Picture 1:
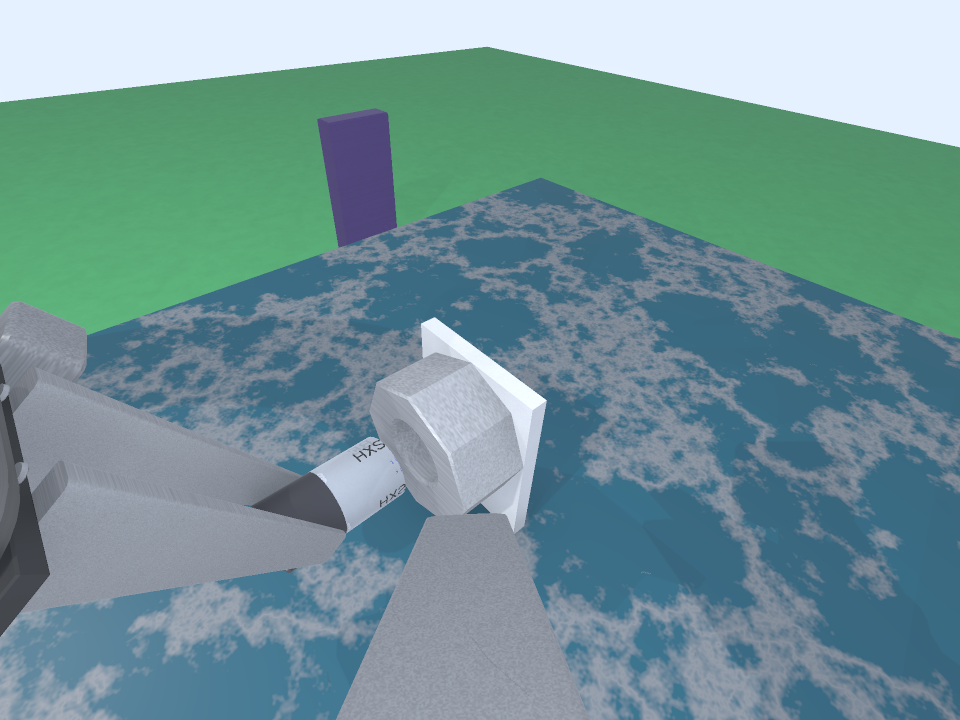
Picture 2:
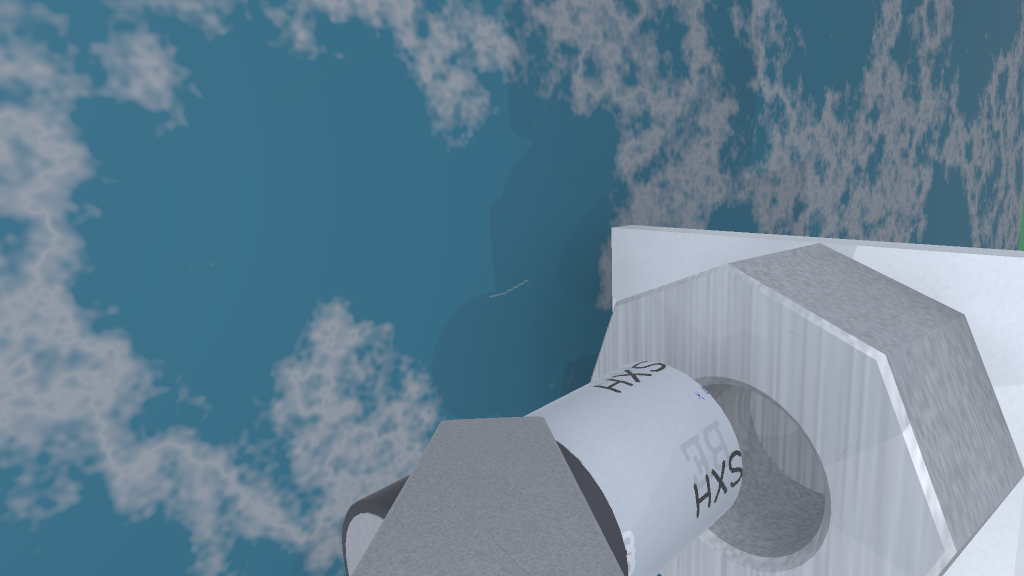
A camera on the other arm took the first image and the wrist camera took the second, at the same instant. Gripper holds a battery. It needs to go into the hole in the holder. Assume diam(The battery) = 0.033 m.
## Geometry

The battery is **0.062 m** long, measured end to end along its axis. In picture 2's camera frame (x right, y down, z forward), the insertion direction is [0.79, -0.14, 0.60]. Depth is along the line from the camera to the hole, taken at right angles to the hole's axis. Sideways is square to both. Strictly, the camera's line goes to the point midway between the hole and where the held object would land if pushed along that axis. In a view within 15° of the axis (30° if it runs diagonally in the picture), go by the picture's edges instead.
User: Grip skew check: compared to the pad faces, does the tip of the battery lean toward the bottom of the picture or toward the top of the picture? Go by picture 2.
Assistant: up
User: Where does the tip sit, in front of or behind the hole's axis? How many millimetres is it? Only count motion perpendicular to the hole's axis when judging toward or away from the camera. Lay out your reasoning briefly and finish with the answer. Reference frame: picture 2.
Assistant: Picture 2: tip at [664, 440], hole at [731, 472]
Picture 1: tip at [385, 465], hole at [413, 453]
Let g be the gap along the axis, d the offset away from picture 2's camera, and s the offset downward in picture 2
s ≈ -10.9 mm
In picture 2 it looks 7.7 mm out along the axis: 0.66 g + 0.75 d + 0.05 s = 7.7
In picture 1 it looks 15.0 mm out along the axis: 0.94 g + 0.09 d - 0.32 s = 15.0
Solving: g = 12.2 mm, d = 0.2 mm
So: behind, 0.2 mm
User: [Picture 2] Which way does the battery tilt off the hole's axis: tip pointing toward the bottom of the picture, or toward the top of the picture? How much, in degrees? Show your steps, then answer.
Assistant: Tip at [664, 440]
20 mm back along its center line: [599, 485]
If it were straight, that would be at [592, 474]
The difference has a component of 12.9 px toward the bottom of the picture
At about 6.0 px/mm, that's 12.9 / 6.0 = 2.2 mm
Its tail end leans asin(2.2 / 20) = 6° that way, so its tip points toward the top of the picture
So: up, 6°
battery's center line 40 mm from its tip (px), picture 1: [313, 511]
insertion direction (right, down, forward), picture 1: [0.75, -0.41, 0.52]
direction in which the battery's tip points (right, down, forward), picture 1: [0.69, -0.39, 0.61]
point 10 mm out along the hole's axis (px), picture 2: [701, 489]
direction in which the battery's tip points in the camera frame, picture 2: [0.73, -0.22, 0.65]
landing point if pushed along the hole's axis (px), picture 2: [701, 423]
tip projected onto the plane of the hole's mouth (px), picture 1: [405, 453]
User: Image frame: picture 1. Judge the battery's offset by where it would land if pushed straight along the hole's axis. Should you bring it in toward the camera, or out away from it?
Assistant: In toward the camera
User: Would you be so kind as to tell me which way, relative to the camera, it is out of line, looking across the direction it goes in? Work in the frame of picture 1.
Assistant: Away from the camera
